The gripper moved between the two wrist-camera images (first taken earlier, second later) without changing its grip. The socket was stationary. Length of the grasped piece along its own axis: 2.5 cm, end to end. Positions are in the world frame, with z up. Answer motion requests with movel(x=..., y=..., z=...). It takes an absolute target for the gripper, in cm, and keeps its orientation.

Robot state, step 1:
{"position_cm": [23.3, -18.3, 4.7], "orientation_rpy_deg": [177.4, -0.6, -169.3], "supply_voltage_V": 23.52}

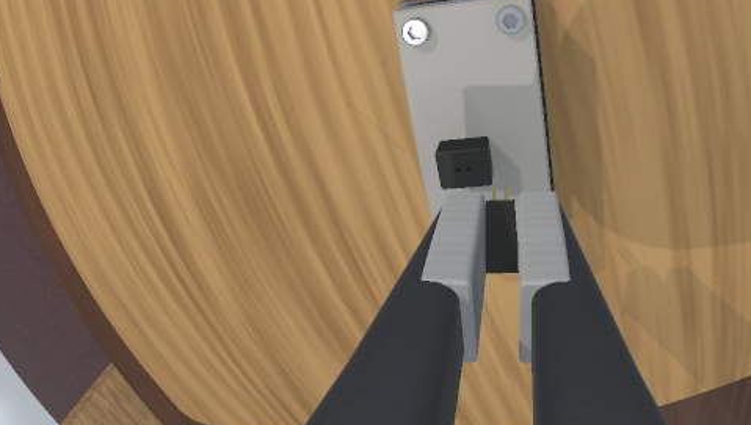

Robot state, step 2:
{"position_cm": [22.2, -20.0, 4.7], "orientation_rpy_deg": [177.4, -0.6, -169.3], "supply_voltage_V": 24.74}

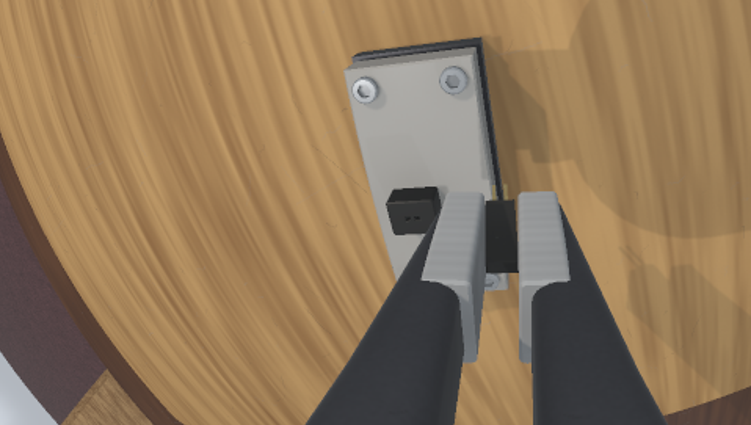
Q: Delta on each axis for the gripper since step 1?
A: [-1.1, -1.7, 0.0]
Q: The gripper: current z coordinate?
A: 4.7 cm
